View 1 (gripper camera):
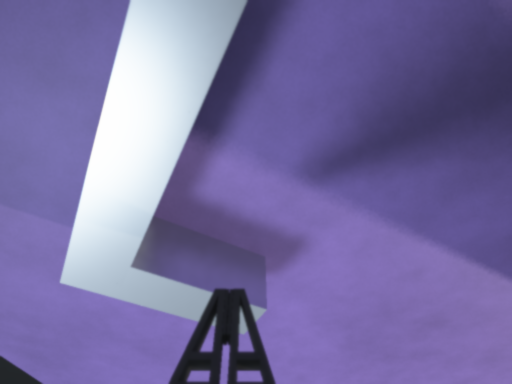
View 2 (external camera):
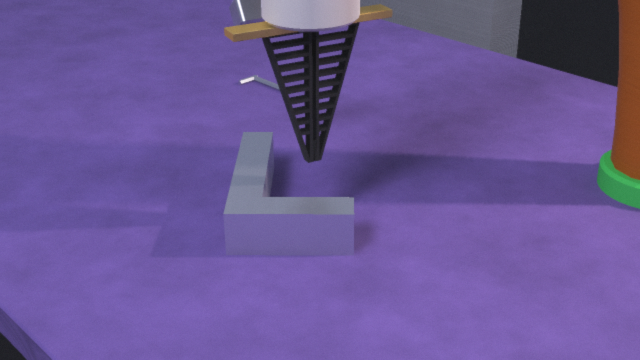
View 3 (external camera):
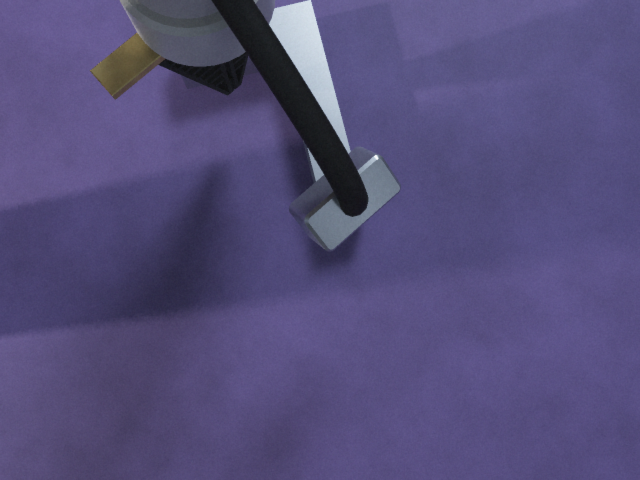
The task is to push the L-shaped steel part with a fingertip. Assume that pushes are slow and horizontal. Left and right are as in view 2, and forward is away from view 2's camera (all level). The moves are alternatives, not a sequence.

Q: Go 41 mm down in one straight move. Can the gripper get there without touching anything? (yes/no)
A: yes

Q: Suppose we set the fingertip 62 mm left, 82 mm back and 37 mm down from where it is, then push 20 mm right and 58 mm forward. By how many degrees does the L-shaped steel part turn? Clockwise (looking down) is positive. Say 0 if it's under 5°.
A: 0

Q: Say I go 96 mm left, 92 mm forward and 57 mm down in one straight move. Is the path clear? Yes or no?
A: No

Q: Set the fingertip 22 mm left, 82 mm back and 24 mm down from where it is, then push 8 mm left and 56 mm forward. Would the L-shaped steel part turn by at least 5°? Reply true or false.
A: false

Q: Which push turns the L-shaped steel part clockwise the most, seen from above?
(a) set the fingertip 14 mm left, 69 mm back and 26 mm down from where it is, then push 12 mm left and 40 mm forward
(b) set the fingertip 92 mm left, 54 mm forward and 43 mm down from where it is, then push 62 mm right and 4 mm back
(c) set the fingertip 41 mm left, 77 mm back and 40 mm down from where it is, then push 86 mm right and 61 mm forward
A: (b)

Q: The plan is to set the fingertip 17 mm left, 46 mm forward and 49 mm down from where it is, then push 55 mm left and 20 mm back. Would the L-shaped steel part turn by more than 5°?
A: Yes.

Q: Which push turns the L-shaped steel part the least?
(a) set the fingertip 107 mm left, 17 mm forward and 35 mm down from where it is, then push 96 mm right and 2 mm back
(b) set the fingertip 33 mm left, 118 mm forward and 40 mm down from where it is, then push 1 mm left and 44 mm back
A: (b)

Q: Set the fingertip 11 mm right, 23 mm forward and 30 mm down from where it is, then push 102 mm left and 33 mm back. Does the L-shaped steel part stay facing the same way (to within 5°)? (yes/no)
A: no

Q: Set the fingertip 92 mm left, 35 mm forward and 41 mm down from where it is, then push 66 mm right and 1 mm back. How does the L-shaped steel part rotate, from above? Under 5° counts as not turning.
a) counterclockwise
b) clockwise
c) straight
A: b

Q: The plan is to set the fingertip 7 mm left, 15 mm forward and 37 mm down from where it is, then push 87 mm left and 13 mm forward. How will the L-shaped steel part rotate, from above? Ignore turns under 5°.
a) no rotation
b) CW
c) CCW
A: c

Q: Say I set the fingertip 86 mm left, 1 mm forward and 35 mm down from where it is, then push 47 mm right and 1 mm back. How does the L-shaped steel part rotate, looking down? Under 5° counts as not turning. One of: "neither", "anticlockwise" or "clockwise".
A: neither

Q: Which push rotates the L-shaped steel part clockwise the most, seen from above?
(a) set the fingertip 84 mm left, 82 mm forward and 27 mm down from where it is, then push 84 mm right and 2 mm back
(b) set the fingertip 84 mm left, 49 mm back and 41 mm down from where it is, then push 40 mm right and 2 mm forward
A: (a)
